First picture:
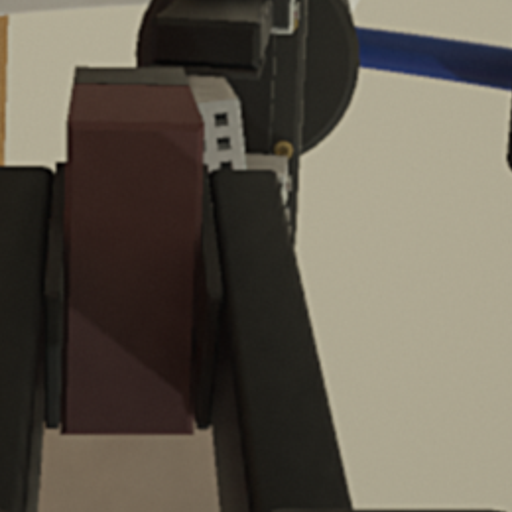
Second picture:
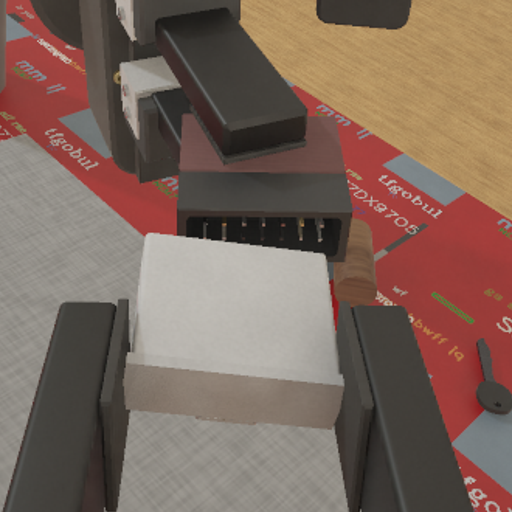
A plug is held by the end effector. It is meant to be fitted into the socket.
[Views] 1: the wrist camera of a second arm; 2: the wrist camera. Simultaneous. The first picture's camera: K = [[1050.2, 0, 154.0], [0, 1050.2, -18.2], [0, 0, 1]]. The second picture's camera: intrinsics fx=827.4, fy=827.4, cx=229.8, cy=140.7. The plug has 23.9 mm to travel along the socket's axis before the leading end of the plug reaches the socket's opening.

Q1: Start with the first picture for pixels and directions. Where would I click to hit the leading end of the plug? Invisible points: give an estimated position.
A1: [216, 193]

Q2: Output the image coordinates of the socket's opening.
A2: [125, 191]

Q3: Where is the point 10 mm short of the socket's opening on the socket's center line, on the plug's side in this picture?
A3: [124, 172]

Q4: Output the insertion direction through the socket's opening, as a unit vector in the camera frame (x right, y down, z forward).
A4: [0.05, 0.10, -0.99]

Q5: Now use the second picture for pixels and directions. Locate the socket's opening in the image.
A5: [263, 236]

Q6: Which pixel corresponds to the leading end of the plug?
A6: [232, 263]

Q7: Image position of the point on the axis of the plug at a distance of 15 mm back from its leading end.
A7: [232, 329]

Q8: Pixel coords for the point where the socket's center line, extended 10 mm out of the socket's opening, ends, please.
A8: [265, 270]

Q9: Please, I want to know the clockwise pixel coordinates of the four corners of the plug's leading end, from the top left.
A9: [146, 230], [326, 252], [313, 294], [139, 273]

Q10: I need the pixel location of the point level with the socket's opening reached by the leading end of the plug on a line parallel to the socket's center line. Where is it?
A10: [231, 178]

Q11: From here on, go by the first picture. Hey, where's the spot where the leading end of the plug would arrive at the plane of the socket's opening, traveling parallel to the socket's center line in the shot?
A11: [233, 241]

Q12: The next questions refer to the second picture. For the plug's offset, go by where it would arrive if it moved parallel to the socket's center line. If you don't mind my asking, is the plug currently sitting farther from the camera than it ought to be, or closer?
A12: closer

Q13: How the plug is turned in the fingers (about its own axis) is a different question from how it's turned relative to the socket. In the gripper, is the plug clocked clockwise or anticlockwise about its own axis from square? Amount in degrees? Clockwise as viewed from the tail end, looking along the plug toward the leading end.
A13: 8° clockwise

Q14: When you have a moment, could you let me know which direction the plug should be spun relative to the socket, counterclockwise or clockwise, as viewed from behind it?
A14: Counterclockwise

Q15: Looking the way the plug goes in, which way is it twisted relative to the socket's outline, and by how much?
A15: Clockwise, 8°
